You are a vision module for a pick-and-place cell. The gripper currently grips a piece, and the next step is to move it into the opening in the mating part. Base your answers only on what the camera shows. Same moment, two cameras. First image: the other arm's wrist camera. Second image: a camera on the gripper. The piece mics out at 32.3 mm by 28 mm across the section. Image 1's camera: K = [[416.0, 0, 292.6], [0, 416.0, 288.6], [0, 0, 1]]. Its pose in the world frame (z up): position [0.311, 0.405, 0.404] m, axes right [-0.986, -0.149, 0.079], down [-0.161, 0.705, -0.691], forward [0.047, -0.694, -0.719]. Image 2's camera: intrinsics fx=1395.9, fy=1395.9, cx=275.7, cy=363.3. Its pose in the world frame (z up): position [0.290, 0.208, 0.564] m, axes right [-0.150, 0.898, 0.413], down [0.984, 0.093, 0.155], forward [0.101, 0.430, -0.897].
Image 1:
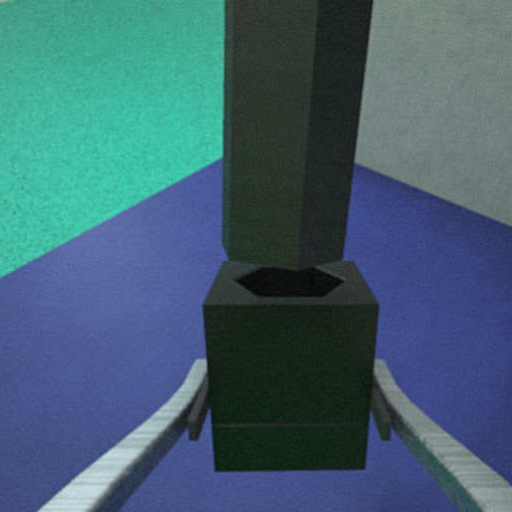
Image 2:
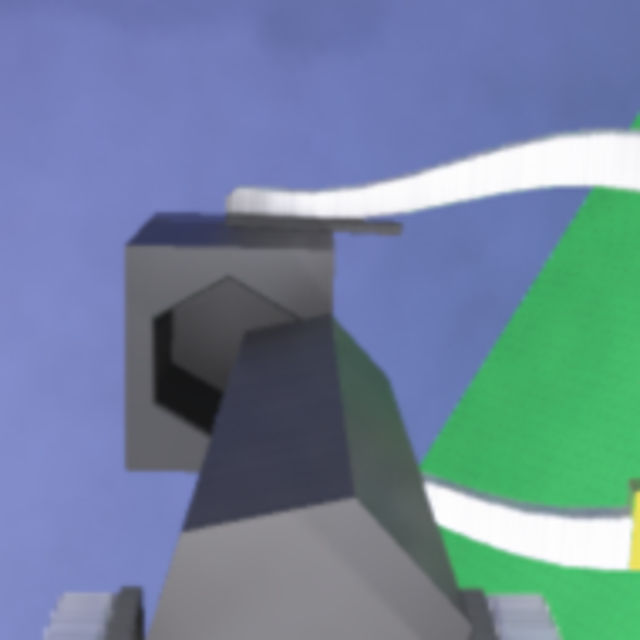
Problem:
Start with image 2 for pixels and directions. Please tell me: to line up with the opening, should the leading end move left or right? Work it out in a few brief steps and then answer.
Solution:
Leading end at (303, 395), opening at (227, 362)
Gap along the axis ≈ 12.7 mm
Pushed straight in, it lands at (304, 379)
Its miss has a component of 76.3 px right
Scale that way ≈ 5.15 px/mm
Offset = 76.3 / 5.15 = 14.8 mm
=> Left
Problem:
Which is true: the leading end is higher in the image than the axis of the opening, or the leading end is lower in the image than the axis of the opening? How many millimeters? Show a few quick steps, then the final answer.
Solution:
Leading end at (303, 395), opening at (227, 362)
Gap along the axis ≈ 12.7 mm
Pushed straight in, it lands at (304, 379)
Its miss has a component of 15.6 px down in the image
Scale that way ≈ 5.01 px/mm
Offset = 15.6 / 5.01 = 3.1 mm
=> Lower, 3.1 mm
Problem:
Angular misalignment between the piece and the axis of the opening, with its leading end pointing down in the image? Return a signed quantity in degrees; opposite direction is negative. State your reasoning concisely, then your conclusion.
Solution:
Leading end at (303, 395)
50 mm back along its center line: (302, 456)
If it were straight, that would be at (299, 477)
The difference has a component of 20.6 px up in the image
At about 6.37 px/mm, that's 20.6 / 6.37 = 3.2 mm
Its back end leans asin(3.2 / 50) = 4° that way, so its leading end points down in the image
=> 4
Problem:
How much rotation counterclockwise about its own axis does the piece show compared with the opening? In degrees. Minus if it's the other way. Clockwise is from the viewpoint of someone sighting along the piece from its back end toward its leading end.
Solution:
-17
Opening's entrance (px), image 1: (289, 279)
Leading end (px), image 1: (280, 250)
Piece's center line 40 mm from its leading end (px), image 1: (291, 76)
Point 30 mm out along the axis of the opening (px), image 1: (290, 175)
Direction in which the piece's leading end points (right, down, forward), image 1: [-0.07, 0.93, 0.35]
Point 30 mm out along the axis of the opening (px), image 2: (216, 401)
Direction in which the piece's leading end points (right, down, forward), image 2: [0.02, -0.16, 0.99]
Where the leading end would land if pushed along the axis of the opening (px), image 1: (280, 297)
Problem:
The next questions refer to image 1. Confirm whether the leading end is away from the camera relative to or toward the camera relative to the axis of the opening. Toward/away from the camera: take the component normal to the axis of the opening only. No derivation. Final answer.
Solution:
Toward
